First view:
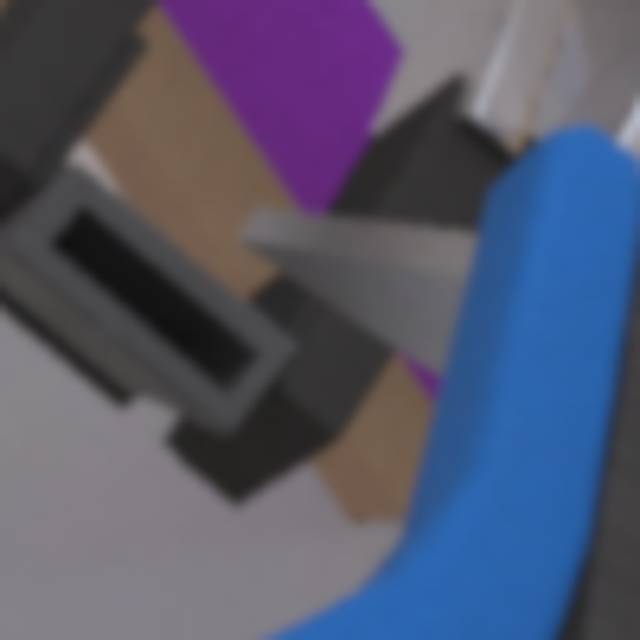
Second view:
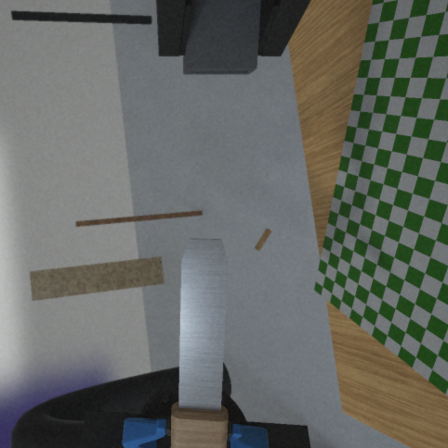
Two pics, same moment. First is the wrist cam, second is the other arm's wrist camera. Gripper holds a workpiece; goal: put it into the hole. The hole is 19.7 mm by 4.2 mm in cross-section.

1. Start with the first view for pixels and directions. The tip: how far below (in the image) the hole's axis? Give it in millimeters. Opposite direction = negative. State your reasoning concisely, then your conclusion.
Tip at [332, 294], hole at [155, 300]
Gap along the axis ≈ 60.2 mm
Pushed straight in, it lands at [145, 253]
Its miss has a component of 47.2 px toward the top of the picture
Scale that way ≈ 12.66 px/mm
Offset = 47.2 / 12.66 = 3.7 mm
Final answer: -3.7
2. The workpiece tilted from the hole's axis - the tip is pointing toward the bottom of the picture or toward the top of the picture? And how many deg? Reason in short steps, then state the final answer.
Tip at [332, 294]
20 mm back along its center line: [422, 314]
If it were straight, that would be at [422, 314]
The difference has a component of 0.0 px toward the top of the picture
At about 18.47 px/mm, that's 0.0 / 18.47 = 0.0 mm
Its tail end leans asin(0.0 / 20) = 0° that way
Final answer: 0°
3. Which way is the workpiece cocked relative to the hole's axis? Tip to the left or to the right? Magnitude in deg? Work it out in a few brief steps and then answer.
Tip at [332, 294]
20 mm back along its center line: [422, 314]
If it were straight, that would be at [422, 314]
The difference has a component of 0.0 px to the left
At about 17.21 px/mm, that's 0.0 / 17.21 = 0.0 mm
Its tail end leans asin(0.0 / 20) = 0° that way
Final answer: 0°
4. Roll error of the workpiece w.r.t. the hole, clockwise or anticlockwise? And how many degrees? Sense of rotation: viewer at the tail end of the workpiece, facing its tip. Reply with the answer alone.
Anticlockwise, 6°
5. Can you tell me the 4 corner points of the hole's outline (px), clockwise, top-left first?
[83, 202], [262, 353], [228, 396], [47, 245]
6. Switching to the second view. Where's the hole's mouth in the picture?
[218, 72]
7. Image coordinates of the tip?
[205, 239]
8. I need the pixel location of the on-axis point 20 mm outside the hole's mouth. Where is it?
[216, 130]
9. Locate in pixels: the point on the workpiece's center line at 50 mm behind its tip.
[201, 357]
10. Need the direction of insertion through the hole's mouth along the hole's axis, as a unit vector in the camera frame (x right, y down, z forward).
[0.00, -0.98, -0.21]
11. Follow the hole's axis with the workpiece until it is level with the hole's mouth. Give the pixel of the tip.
[210, 71]
